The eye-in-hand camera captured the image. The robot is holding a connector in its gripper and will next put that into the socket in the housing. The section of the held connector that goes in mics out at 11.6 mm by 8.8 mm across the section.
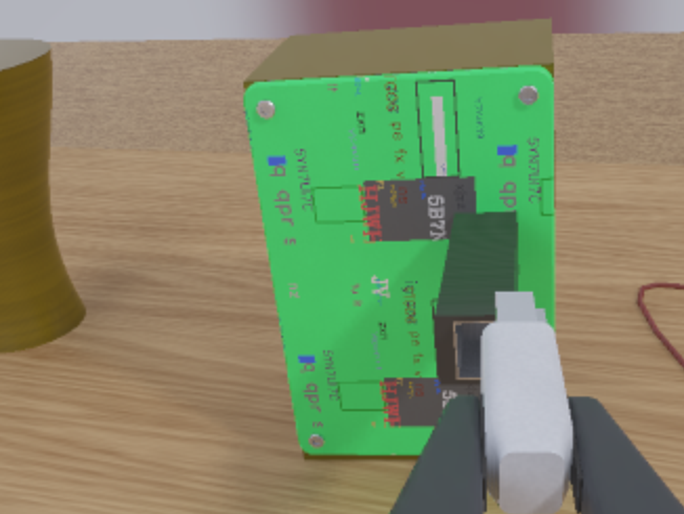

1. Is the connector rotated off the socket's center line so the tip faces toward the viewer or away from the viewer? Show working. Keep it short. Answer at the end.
If it were straight, the connector would be seen about 28° from end-on
It's seen about 26° from end-on
Its back end leans 28 - 26 = 2° toward the viewer, so its tip points away from the viewer
Final answer: away

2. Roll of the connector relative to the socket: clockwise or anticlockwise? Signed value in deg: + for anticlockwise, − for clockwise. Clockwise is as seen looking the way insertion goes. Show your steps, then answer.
Across its tip, its midline runs from (488, 320) to (537, 320)
Matched to the socket, that would run from (488, 321) to (537, 318)
So it's rolled about 3° clockwise
Final answer: -3

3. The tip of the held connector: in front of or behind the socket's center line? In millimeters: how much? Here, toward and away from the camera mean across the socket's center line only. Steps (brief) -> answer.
Tip at (513, 320), socket at (475, 350)
Gap along the axis ≈ 4.5 mm
Pushed straight in, it lands at (513, 308)
Its miss has a component of 44.7 px toward the viewer
Scale that way ≈ 4.66 px/mm
Offset = 44.7 / 4.66 = 9.6 mm
Final answer: 9.6 mm in front

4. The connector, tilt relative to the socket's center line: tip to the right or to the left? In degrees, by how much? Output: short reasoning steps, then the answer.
Tip at (513, 320)
50 mm back along its center line: (530, 478)
If it were straight, that would be at (505, 487)
The difference has a component of 24.1 px to the right
At about 7.33 px/mm, that's 24.1 / 7.33 = 3.3 mm
Its back end leans asin(3.3 / 50) = 4° that way, so its tip points to the left
Final answer: 4 deg left

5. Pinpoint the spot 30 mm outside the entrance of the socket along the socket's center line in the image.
(465, 439)

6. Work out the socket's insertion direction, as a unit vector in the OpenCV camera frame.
[0.13, -0.50, 0.86]

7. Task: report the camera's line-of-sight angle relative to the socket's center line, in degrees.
30

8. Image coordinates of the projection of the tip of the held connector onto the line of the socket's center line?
(473, 362)
